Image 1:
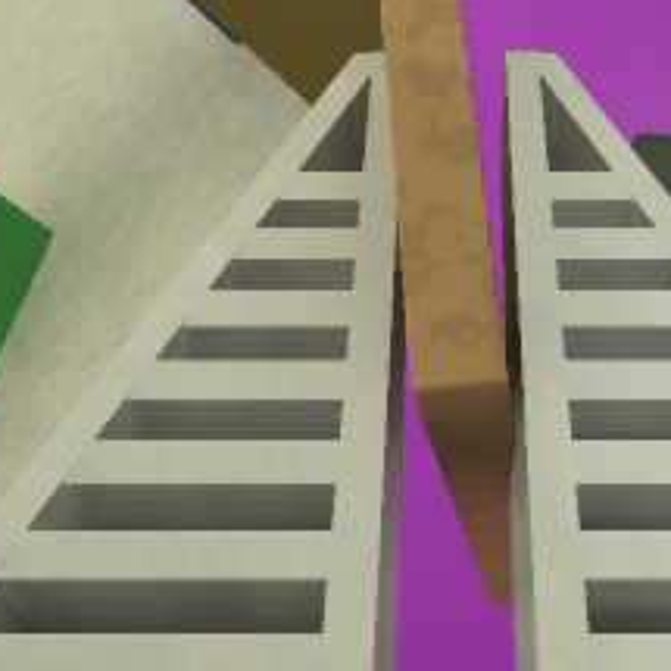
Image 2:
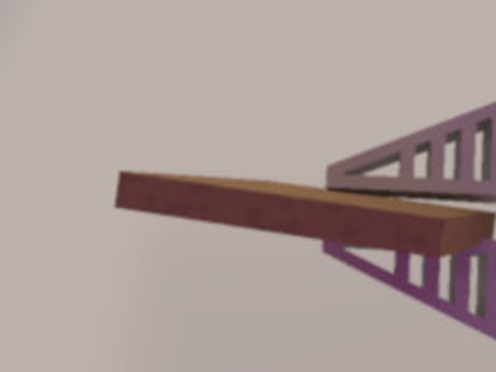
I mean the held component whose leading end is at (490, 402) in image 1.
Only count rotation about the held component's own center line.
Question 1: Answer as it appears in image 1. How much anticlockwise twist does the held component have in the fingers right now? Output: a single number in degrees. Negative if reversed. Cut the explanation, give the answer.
6
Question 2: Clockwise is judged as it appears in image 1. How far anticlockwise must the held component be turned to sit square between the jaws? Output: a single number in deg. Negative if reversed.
-6
